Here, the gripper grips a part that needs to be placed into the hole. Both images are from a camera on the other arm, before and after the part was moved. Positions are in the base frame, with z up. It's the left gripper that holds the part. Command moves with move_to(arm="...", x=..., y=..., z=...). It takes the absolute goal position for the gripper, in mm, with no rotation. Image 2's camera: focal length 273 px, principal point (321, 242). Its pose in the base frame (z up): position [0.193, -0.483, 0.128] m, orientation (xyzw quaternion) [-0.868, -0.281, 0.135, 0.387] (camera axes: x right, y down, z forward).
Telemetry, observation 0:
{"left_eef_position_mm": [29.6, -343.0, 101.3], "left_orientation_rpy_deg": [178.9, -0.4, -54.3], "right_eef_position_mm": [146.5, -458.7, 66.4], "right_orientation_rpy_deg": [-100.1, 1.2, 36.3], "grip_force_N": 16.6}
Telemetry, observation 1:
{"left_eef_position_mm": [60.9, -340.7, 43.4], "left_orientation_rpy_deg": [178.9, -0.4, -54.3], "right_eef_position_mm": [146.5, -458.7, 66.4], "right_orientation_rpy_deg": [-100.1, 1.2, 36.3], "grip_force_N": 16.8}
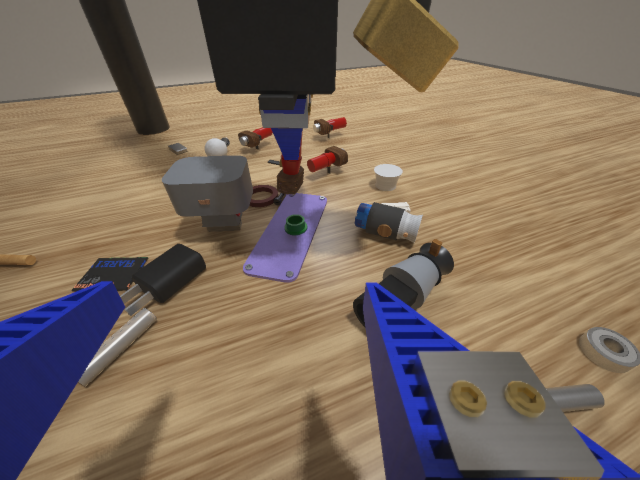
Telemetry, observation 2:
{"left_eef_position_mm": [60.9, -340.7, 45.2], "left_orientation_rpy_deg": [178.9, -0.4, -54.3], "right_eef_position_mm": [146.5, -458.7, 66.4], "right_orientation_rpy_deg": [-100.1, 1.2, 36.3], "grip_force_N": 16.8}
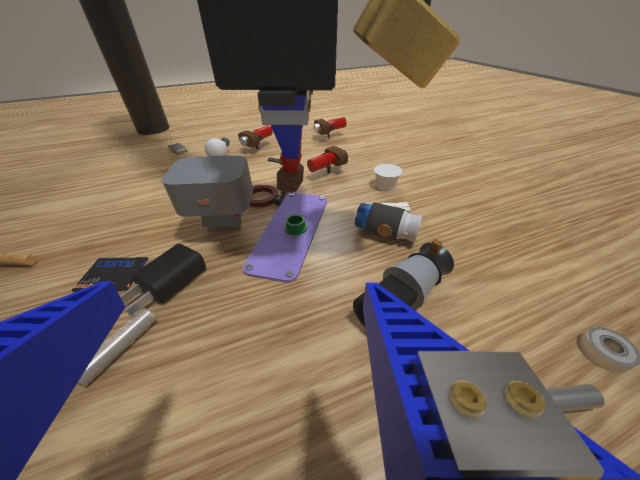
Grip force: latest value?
16.8 N

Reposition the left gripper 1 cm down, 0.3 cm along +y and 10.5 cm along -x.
move_to(arm="left", x=-44.1, y=-337.7, z=35.2)

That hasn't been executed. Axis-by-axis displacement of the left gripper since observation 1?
[0.0, 0.0, 1.8]
